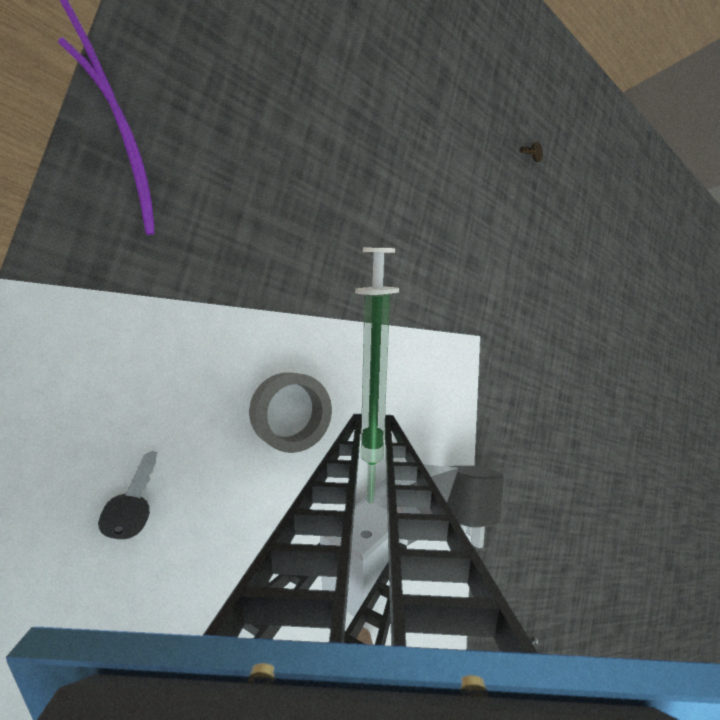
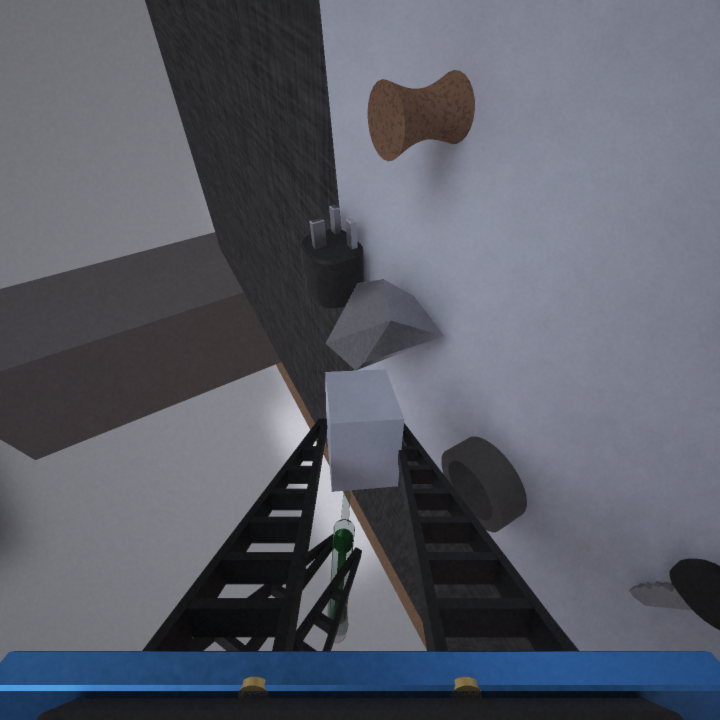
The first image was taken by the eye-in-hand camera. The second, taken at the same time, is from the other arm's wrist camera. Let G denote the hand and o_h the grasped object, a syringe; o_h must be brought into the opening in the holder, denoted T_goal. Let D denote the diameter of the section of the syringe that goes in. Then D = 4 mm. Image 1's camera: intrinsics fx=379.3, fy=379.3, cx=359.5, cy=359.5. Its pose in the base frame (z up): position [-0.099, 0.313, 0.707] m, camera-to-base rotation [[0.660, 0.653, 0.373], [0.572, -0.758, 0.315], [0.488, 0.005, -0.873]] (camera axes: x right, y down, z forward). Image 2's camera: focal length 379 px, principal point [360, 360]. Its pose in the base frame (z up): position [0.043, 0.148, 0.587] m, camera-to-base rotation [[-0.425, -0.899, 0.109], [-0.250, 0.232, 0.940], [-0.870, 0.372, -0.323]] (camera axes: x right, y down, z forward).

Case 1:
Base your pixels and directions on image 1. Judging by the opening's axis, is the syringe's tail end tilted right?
Yes
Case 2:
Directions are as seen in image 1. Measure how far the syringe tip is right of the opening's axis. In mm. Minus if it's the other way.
+2.0
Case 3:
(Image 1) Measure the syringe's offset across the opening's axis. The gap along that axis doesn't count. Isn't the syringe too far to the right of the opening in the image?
Yes
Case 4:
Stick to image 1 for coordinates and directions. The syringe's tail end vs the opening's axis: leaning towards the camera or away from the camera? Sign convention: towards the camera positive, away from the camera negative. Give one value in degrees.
+2
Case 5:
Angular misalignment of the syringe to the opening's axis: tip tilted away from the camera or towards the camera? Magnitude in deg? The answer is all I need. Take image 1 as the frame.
2° away
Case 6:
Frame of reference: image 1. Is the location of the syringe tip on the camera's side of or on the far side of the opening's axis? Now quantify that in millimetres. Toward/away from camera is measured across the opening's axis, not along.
1.3 mm to the far side
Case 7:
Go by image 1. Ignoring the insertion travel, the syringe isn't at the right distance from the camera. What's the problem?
It's too far from the camera.
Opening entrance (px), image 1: [366, 534]
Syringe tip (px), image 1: [370, 501]
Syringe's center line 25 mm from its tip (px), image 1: [372, 452]
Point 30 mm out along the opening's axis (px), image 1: [365, 475]
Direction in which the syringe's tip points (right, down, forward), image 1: [-0.02, 0.96, 0.27]
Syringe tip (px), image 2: [346, 492]
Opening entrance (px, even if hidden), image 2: [349, 469]
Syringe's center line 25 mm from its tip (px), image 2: [344, 531]
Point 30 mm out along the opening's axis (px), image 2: [349, 517]
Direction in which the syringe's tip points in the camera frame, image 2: [0.07, -0.88, -0.46]
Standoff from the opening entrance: 16.3 mm
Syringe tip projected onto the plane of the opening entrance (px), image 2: [347, 465]
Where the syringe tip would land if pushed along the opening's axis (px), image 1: [370, 532]
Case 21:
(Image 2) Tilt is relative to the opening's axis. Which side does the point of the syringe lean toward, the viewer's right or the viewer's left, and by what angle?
The viewer's right, 3°
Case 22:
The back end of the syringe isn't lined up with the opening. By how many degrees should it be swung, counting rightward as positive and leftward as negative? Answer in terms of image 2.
+3°
